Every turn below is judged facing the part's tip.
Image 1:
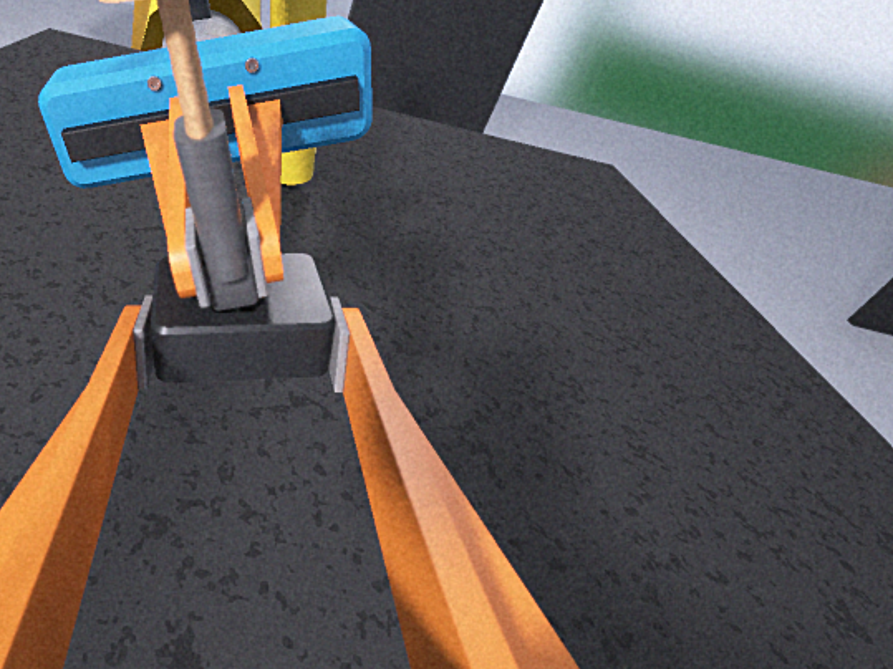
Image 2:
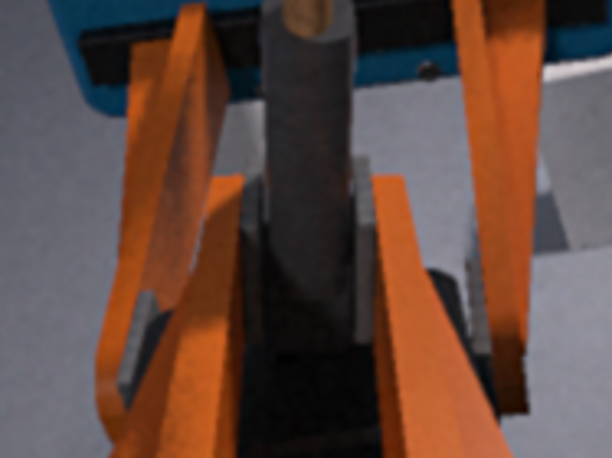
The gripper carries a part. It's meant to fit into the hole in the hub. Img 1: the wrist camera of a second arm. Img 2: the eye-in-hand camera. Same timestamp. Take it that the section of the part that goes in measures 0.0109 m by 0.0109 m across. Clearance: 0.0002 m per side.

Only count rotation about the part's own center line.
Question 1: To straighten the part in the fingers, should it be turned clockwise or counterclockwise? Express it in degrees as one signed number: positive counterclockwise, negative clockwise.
0
